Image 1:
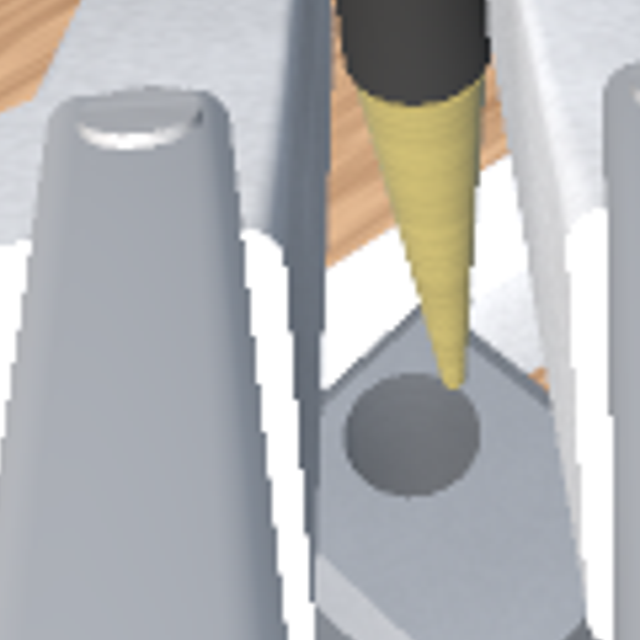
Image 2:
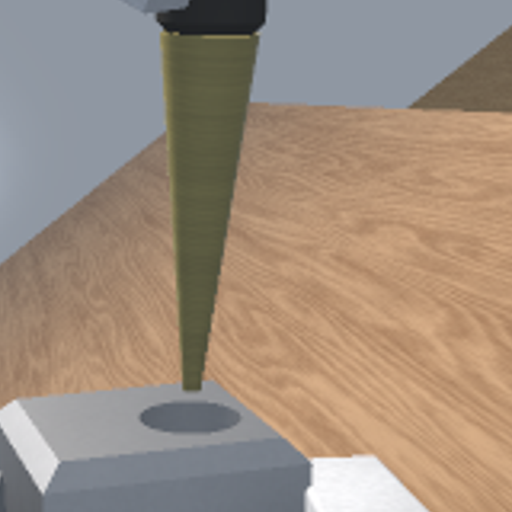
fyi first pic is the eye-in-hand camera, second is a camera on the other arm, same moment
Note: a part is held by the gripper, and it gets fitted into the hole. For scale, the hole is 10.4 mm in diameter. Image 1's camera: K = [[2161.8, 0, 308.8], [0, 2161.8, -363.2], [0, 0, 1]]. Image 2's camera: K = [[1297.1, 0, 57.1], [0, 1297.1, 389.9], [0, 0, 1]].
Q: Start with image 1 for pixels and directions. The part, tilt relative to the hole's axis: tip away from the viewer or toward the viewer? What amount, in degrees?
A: Toward, 3 deg
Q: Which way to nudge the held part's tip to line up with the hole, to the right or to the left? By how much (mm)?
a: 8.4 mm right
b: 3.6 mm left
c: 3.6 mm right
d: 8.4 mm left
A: b
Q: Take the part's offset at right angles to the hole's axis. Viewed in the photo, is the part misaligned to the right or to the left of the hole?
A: Right
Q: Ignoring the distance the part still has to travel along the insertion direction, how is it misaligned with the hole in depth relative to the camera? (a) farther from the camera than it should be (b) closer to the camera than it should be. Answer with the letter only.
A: a
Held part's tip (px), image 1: (453, 378)
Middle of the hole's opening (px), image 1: (412, 433)
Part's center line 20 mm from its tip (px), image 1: (434, 200)
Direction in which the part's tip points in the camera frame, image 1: [0.11, 0.82, 0.57]
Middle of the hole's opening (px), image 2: (189, 417)
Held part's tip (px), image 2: (191, 389)
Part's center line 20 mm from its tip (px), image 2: (201, 187)
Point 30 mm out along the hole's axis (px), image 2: (191, 119)
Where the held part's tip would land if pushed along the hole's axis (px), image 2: (191, 429)
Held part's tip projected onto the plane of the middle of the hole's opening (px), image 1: (457, 410)
